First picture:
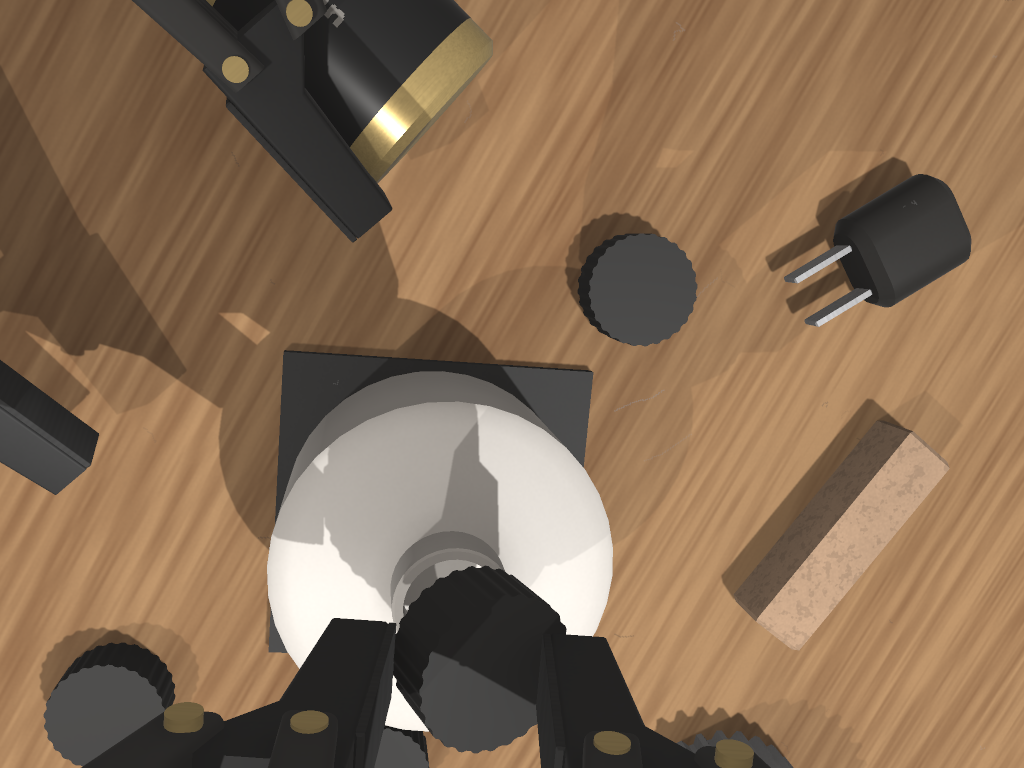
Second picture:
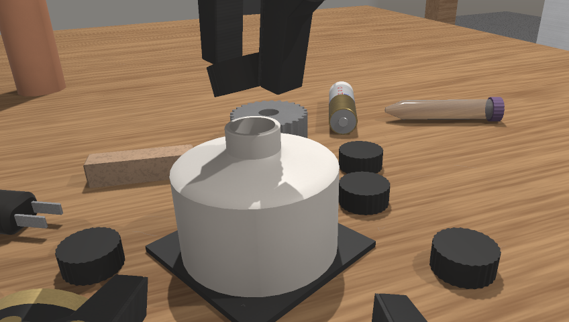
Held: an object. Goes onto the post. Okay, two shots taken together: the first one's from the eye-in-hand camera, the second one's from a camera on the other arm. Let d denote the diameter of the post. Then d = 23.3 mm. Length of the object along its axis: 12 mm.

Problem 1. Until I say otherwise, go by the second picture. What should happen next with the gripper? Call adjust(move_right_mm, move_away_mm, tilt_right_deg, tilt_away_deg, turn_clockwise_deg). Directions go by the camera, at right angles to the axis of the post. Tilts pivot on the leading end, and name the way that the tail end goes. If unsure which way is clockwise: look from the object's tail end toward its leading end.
adjust(0.9, 0.1, 11, -17, 0)
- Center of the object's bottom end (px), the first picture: (465, 640)
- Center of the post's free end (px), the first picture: (453, 607)
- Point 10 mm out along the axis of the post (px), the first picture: (459, 630)
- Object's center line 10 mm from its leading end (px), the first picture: (492, 668)
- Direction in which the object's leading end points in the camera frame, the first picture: [-0.49, -0.21, 0.85]
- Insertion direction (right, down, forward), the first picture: [-0.16, -0.16, 0.97]
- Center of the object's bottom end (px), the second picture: (247, 88)
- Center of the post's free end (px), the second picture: (252, 125)
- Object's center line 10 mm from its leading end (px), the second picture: (241, 64)
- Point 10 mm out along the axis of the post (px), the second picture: (250, 102)
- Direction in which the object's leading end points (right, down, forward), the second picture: [0.25, 0.96, 0.15]
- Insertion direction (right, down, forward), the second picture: [0.03, 0.90, 0.43]
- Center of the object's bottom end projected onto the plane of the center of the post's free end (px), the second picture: (250, 125)
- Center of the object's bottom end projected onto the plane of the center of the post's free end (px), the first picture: (456, 604)
